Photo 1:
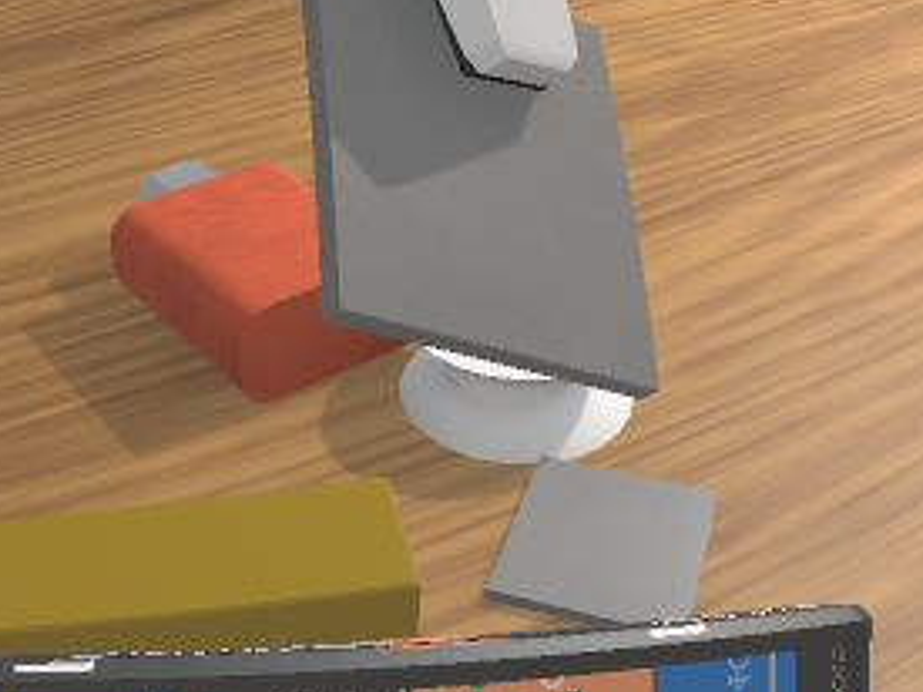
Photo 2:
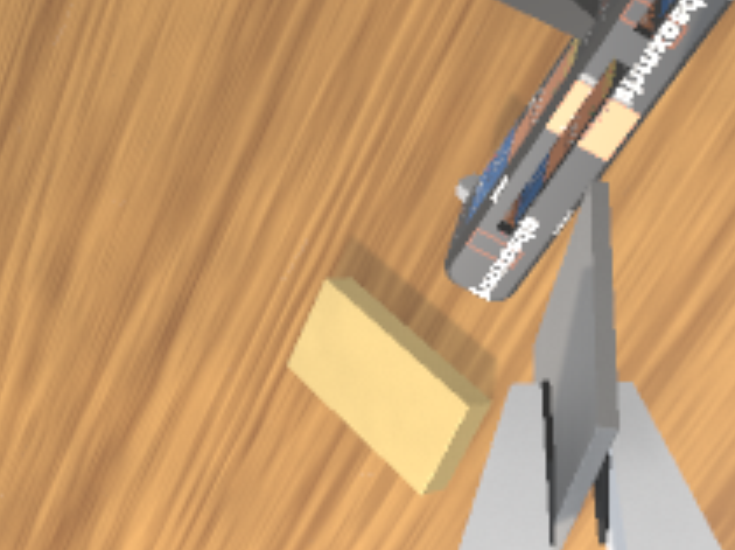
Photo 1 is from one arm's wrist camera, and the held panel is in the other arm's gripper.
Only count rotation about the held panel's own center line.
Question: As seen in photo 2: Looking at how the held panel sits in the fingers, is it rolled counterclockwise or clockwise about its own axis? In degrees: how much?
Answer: 12° clockwise

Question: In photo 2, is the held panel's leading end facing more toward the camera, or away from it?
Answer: Away
